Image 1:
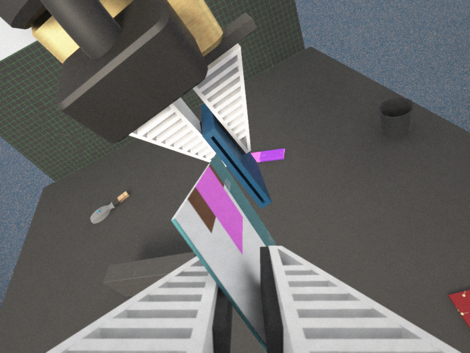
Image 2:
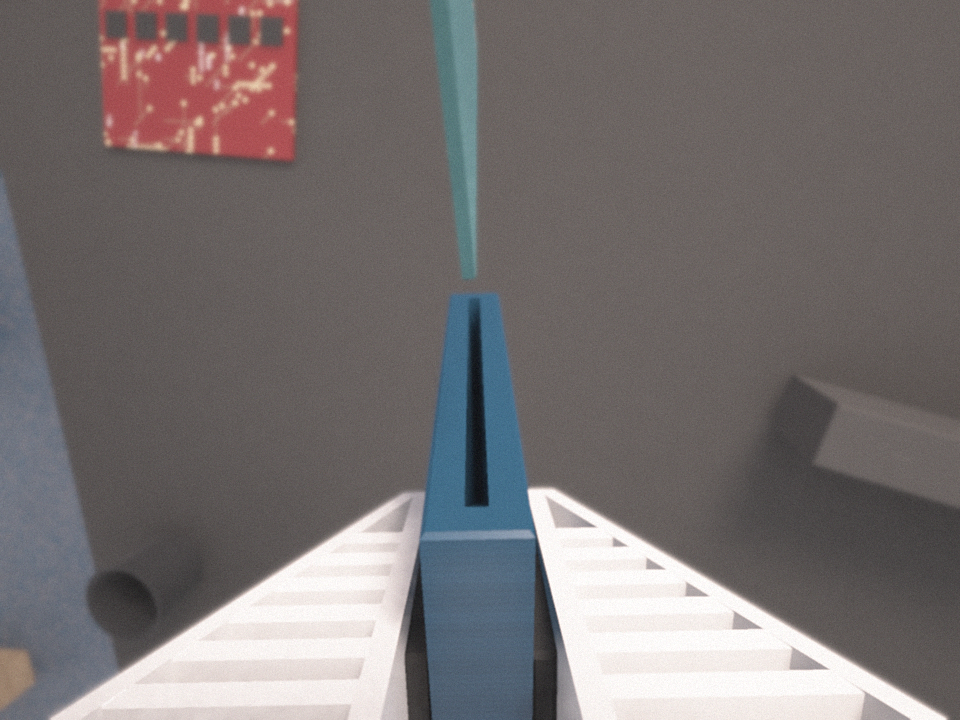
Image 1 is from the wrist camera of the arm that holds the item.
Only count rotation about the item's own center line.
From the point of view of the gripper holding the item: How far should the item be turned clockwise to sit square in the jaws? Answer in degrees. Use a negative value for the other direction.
+31
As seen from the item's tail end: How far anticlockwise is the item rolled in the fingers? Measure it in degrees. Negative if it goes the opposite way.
+31
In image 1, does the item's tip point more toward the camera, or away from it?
Away
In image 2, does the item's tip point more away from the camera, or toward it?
Away
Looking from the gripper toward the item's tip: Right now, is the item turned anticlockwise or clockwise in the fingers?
Anticlockwise
